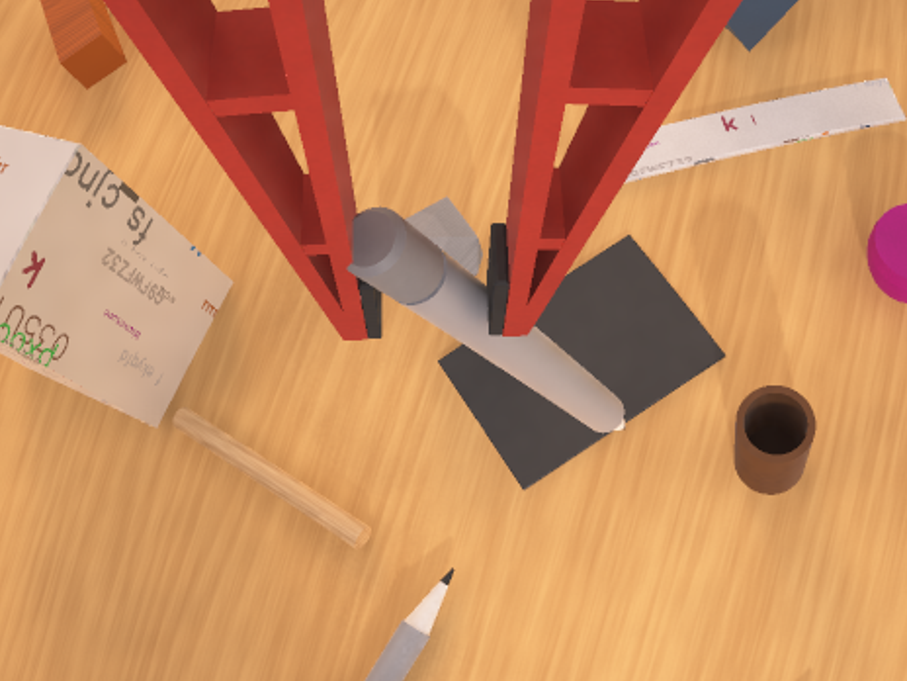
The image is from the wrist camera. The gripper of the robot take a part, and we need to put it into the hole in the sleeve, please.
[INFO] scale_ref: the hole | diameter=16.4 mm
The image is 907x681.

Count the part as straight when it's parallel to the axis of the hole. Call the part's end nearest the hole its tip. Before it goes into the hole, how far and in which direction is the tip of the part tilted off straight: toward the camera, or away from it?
6.8° away from the camera

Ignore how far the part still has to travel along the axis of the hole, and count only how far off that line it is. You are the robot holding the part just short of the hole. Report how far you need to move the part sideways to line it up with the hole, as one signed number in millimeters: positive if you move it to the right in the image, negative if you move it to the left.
+38.4 mm

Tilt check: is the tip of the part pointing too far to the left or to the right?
right

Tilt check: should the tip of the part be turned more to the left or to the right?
left
